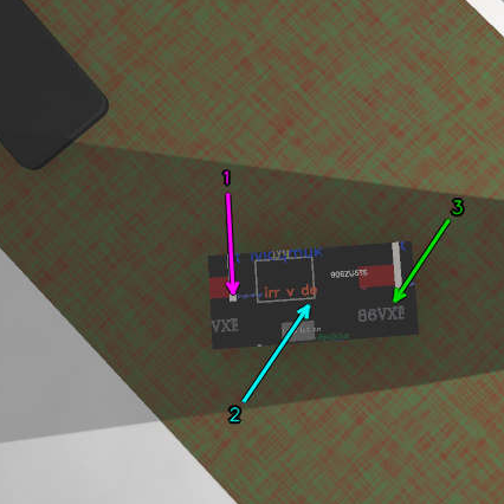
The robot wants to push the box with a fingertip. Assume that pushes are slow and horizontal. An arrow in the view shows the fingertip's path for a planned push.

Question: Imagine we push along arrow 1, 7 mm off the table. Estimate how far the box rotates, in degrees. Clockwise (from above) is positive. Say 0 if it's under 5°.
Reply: -24
